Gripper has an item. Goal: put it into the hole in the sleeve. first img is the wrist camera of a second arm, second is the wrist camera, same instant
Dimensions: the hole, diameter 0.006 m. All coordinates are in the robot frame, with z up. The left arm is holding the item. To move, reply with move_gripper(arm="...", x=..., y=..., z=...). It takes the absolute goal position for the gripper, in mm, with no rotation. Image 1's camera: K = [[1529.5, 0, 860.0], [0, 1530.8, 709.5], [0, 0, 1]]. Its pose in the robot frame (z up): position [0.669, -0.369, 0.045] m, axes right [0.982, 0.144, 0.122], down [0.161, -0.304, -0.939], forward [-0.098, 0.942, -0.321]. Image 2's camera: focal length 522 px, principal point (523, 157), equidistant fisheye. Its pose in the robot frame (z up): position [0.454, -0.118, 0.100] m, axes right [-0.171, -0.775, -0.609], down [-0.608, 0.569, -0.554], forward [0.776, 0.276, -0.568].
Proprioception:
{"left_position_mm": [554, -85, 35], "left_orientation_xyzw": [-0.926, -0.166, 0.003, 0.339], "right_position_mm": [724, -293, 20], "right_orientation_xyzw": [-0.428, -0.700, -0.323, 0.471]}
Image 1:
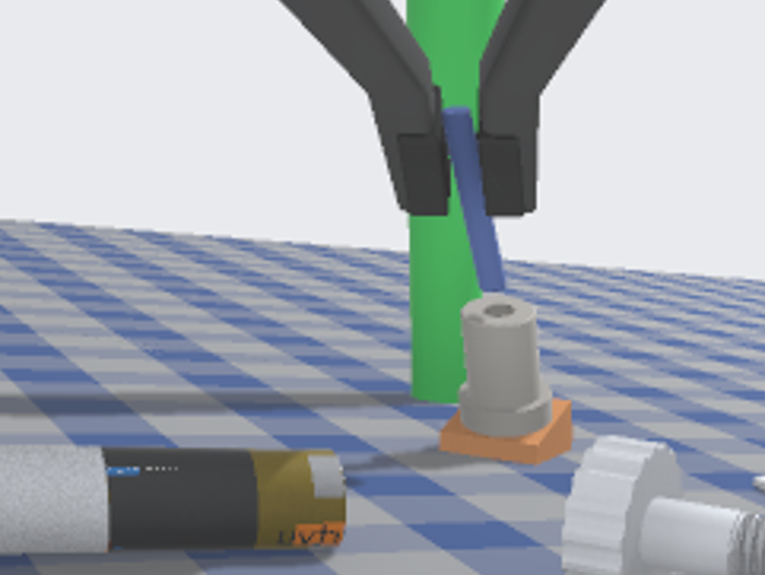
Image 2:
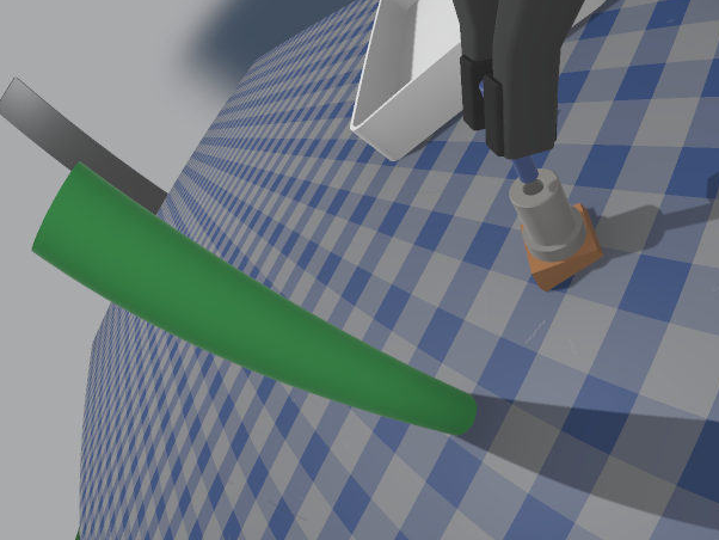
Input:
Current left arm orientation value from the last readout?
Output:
[-0.926, -0.166, 0.003, 0.339]
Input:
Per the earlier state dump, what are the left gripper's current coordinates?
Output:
[554, -85, 35]
